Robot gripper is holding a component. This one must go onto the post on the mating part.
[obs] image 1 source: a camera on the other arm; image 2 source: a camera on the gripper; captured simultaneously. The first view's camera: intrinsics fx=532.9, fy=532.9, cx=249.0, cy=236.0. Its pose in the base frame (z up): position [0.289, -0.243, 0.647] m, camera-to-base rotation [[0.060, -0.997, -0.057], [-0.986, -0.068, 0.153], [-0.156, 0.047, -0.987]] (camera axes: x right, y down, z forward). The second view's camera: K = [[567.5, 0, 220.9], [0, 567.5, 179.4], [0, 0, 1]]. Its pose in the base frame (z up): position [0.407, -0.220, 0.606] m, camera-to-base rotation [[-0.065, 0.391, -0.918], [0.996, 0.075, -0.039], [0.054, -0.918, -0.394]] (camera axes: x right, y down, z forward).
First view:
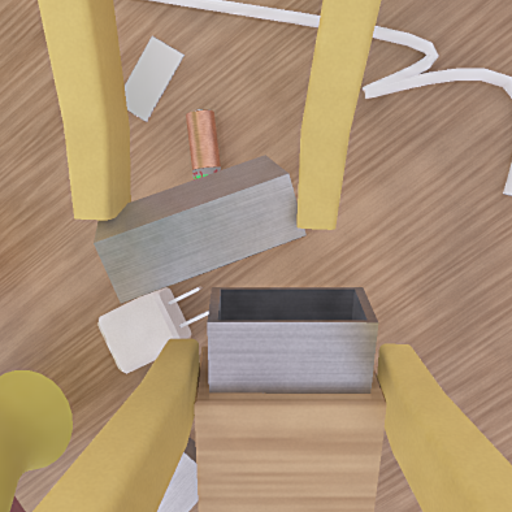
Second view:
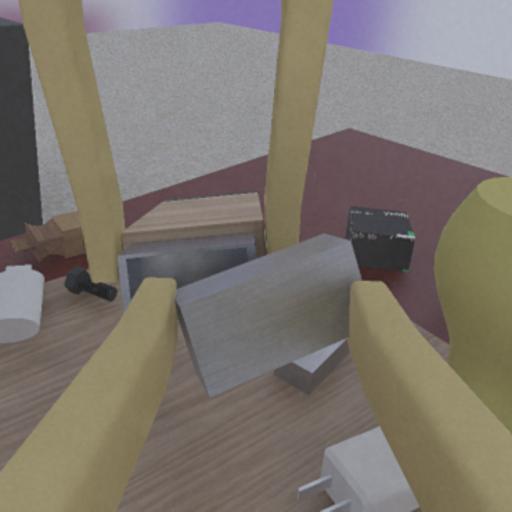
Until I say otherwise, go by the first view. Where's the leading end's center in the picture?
(208, 252)
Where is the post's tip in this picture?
(290, 303)
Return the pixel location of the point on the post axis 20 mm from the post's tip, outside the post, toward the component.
(293, 230)
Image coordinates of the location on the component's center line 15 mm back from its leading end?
(189, 198)
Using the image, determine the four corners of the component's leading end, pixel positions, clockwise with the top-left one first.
(123, 266), (281, 209), (306, 236), (121, 304)
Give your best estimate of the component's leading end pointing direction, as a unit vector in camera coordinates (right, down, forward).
[0.29, 0.88, 0.37]
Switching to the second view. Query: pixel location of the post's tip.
(188, 279)
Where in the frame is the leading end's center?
(261, 301)
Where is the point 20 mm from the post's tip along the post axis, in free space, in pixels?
(181, 298)
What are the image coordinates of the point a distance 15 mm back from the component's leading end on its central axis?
(280, 315)
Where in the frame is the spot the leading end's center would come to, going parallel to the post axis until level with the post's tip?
(260, 289)
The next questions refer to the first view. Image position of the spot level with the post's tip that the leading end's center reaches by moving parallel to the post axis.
(209, 294)
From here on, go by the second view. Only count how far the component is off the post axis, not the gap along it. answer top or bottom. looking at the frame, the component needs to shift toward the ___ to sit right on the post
top
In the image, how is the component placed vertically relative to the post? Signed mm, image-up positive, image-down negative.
-2.9 mm
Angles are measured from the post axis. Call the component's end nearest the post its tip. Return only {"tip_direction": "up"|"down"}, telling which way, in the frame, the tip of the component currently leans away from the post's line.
{"tip_direction": "down"}
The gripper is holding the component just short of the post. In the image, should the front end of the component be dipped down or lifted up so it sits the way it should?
up
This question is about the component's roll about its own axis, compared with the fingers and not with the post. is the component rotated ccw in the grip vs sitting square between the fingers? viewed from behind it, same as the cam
yes
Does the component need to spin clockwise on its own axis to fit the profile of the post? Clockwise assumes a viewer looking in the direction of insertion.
Yes
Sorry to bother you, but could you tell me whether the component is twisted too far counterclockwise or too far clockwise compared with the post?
Counterclockwise
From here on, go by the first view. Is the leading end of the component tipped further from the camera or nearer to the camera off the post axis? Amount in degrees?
Further, 0.8 degrees
